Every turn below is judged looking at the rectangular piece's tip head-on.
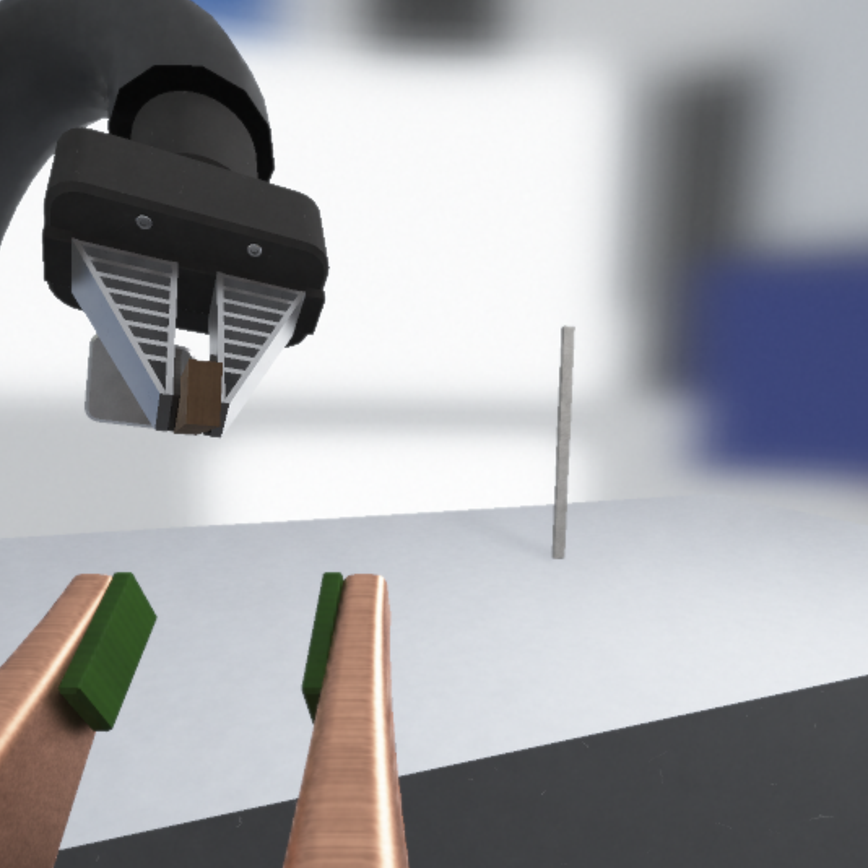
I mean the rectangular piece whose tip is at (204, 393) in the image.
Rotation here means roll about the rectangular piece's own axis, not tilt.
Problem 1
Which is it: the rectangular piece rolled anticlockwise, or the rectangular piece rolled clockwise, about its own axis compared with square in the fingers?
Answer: Anticlockwise
